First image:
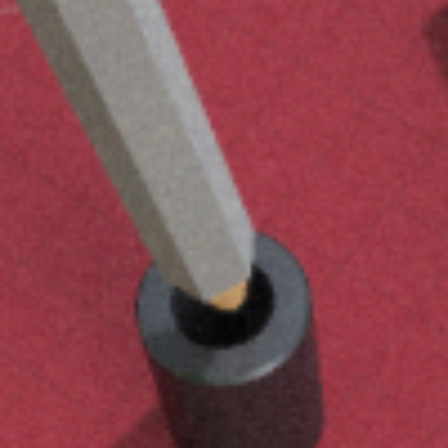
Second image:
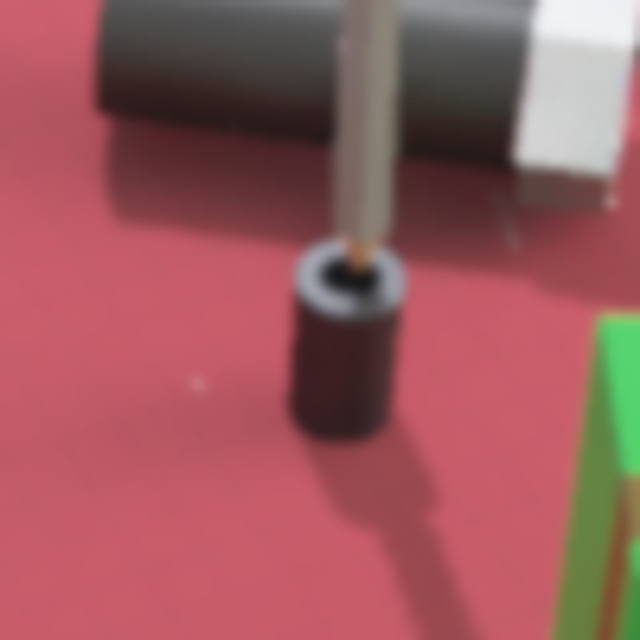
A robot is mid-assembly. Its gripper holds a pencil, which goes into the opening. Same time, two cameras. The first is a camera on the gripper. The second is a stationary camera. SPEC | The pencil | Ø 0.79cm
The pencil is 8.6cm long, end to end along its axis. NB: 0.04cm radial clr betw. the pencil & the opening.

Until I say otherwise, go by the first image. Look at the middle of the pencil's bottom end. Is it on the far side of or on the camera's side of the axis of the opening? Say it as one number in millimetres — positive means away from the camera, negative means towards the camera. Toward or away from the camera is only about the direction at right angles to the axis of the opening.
-1.0
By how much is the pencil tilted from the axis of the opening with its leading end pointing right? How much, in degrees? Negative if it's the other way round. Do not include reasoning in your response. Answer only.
7
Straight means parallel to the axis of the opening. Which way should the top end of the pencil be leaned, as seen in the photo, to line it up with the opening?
Right
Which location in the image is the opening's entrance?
(222, 301)
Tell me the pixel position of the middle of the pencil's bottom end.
(234, 309)
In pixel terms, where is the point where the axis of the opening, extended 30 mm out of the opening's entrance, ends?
(181, 101)
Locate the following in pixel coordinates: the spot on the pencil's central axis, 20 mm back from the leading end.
(178, 191)
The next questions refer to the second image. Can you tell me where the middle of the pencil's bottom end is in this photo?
(359, 272)
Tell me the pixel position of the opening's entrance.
(350, 276)
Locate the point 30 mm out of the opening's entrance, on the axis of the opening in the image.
(364, 99)
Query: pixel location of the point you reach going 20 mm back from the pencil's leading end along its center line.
(363, 168)
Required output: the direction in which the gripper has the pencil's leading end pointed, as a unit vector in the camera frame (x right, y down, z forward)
[0.04, 0.61, 0.79]
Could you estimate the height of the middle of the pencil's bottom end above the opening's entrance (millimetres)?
0.2
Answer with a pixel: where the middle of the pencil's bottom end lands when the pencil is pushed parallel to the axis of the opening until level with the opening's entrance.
(359, 273)
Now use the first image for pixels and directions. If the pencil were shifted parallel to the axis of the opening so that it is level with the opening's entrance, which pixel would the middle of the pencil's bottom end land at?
(235, 310)
